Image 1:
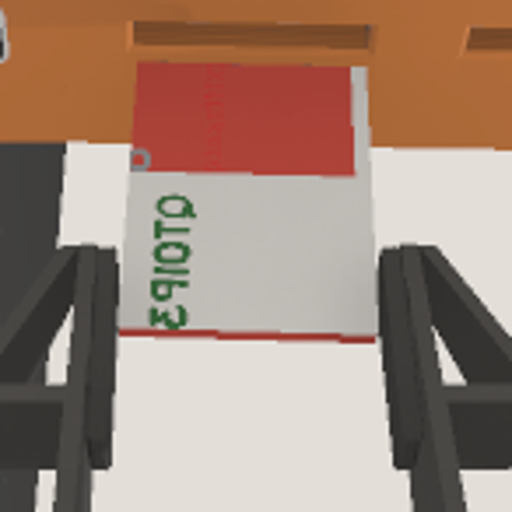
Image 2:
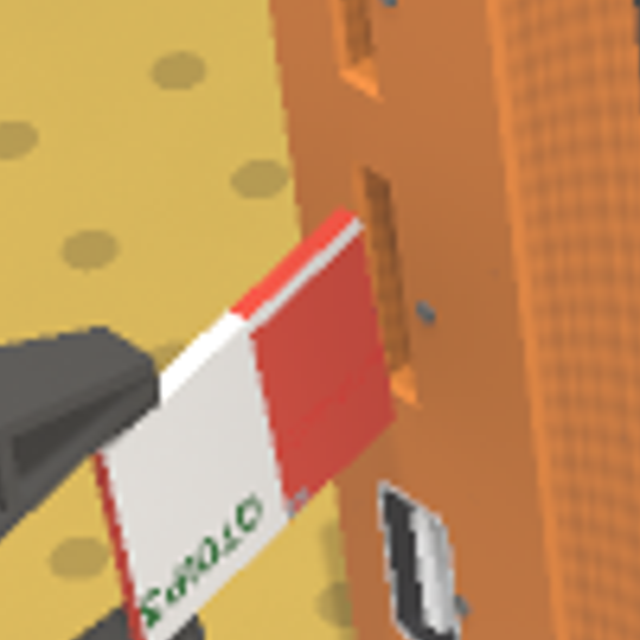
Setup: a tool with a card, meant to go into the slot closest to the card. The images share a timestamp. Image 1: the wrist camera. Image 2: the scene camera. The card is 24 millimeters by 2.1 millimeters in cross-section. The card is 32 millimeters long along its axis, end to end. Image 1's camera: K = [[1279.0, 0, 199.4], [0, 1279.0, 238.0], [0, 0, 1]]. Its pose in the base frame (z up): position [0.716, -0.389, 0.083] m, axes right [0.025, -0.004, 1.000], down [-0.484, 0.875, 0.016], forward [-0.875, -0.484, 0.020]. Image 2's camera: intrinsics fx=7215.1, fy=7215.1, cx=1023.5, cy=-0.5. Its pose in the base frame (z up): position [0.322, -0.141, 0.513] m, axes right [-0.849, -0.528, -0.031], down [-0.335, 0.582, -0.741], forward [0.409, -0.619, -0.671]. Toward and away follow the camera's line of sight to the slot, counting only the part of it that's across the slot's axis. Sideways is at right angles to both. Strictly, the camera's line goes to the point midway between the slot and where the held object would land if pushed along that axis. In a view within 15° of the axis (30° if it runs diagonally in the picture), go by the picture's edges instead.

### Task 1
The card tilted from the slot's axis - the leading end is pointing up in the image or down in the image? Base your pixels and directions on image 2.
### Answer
Up
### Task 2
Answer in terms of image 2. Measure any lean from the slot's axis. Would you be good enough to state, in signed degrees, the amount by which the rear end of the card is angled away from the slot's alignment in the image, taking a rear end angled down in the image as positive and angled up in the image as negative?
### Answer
+5°
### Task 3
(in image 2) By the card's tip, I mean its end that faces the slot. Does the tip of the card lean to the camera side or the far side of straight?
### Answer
It leans to the far side, by 2°.
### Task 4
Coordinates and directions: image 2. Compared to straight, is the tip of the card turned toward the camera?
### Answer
No
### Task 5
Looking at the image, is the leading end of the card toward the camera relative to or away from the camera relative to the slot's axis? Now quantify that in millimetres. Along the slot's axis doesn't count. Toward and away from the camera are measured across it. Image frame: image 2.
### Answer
Toward, 0.8 mm
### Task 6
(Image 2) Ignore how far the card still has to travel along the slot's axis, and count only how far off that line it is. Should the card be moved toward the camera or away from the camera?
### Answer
away from the camera
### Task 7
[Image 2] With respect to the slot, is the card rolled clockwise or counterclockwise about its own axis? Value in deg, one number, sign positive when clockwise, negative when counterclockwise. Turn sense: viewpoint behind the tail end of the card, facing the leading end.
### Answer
-1
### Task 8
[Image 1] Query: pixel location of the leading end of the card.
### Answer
(251, 69)
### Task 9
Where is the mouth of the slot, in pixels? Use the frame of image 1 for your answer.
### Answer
(251, 39)
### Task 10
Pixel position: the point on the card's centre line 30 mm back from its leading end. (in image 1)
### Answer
(247, 316)
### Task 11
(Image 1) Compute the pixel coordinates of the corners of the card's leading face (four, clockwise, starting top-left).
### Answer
(137, 60), (366, 65), (364, 78), (138, 73)
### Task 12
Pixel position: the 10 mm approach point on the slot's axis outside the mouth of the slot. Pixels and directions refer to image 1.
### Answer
(254, 107)
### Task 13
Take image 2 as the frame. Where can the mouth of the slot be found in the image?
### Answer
(384, 284)
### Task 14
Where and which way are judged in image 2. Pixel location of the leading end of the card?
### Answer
(369, 312)
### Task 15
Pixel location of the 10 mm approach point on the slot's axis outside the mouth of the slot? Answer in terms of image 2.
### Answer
(299, 349)
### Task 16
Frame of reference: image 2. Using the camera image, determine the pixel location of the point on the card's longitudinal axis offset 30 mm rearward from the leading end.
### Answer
(135, 535)
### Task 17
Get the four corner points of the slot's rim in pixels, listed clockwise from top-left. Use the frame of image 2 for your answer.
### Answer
(355, 166), (384, 184), (411, 399), (383, 381)
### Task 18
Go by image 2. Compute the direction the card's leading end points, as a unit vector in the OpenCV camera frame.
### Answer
[0.58, -0.58, 0.57]
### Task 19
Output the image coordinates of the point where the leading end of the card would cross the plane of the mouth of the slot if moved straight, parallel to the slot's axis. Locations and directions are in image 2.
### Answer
(395, 292)
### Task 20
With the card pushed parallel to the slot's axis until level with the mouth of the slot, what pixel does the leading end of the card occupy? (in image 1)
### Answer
(250, 49)
